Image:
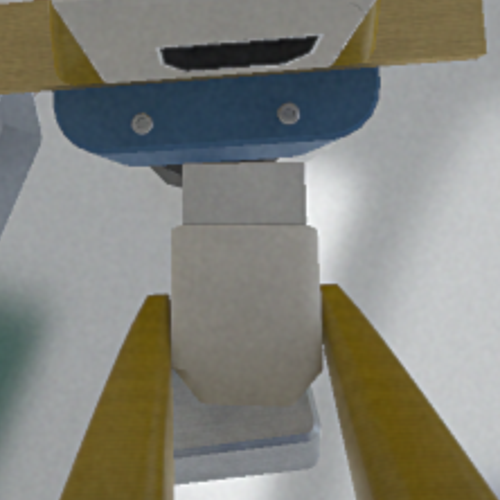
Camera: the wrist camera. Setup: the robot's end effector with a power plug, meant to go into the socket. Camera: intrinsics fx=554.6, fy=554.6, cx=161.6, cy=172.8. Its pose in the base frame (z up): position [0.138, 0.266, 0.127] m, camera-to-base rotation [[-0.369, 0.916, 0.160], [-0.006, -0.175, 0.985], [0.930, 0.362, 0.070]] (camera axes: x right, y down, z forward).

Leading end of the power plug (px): x=241, y=167
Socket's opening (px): x=236, y=55
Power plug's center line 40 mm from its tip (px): x=245, y=390
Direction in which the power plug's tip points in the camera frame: [0.00, -0.99, 0.16]
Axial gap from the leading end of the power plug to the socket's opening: 13.9 mm
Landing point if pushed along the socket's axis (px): x=236, y=95
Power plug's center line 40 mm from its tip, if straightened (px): x=256, y=388

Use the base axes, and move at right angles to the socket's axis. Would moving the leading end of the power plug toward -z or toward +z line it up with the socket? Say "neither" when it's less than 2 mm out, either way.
-z

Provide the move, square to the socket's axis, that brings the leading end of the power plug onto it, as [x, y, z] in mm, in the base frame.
[-5.2, -22.4, -5.5]

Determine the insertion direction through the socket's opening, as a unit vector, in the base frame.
[-0.87, 0.30, -0.40]

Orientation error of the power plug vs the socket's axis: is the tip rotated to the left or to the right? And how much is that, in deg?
Right, 3°

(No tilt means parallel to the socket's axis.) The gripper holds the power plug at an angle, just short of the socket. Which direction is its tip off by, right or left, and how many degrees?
Right, 3 degrees

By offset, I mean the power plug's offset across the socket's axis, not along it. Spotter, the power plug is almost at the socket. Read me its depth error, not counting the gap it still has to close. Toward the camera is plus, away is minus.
-23.6 mm

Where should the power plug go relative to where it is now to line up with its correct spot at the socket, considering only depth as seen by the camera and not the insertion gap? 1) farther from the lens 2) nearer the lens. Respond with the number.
2

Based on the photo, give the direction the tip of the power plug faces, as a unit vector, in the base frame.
[-0.88, 0.33, -0.34]

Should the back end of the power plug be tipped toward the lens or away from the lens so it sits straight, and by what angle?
Away from the lens, 2°
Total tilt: 4°
